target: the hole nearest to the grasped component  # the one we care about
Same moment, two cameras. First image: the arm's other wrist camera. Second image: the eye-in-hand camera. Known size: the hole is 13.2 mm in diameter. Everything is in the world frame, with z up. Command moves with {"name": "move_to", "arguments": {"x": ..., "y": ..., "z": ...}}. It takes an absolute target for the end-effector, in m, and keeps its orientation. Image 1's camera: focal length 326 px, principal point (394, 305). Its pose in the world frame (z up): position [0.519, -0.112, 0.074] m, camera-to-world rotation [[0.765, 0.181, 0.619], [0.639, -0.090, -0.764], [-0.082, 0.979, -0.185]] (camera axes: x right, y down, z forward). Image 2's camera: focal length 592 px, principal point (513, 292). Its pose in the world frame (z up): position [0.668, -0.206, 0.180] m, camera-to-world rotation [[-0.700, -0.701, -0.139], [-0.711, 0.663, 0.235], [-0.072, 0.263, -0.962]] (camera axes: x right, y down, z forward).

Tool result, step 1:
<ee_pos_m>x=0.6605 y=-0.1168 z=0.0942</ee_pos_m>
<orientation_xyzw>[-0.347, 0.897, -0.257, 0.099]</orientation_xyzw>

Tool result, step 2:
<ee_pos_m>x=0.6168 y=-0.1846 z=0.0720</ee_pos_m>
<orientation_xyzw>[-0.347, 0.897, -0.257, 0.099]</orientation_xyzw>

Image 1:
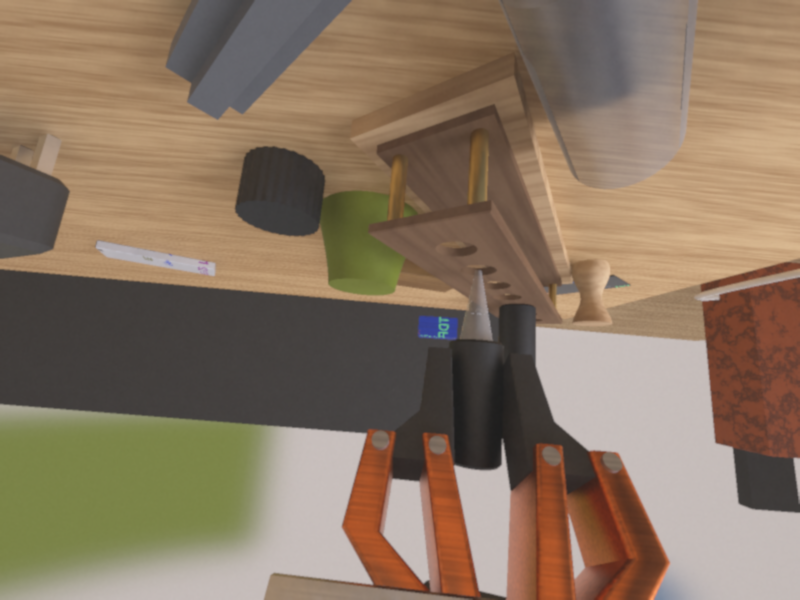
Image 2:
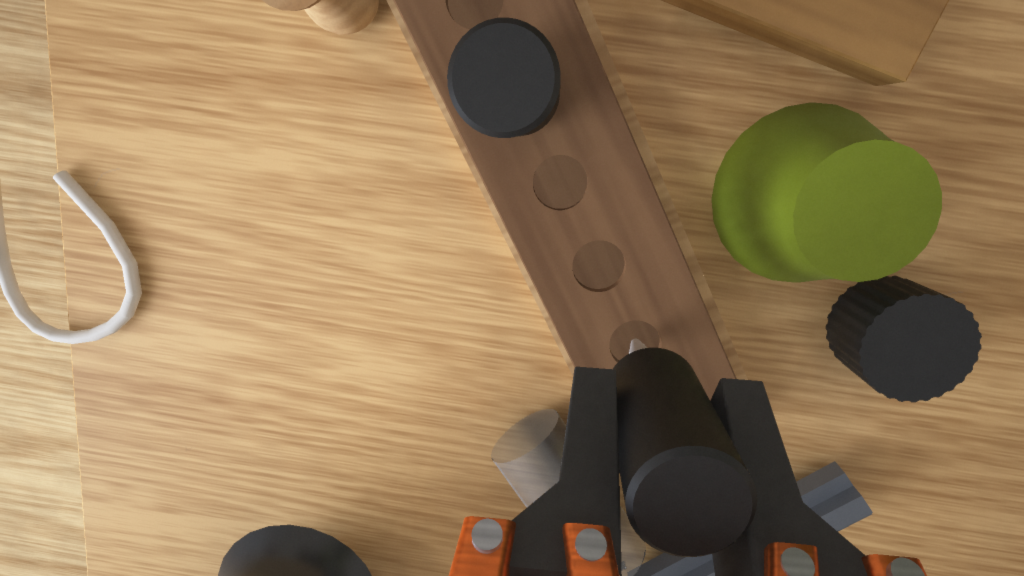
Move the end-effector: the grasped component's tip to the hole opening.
{"name": "move_to", "arguments": {"x": 0.6164, "y": -0.1842, "z": 0.0718}}
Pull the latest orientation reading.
[-0.347, 0.897, -0.257, 0.099]
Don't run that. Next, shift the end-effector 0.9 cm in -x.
{"name": "move_to", "arguments": {"x": 0.6078, "y": -0.1846, "z": 0.0720}}
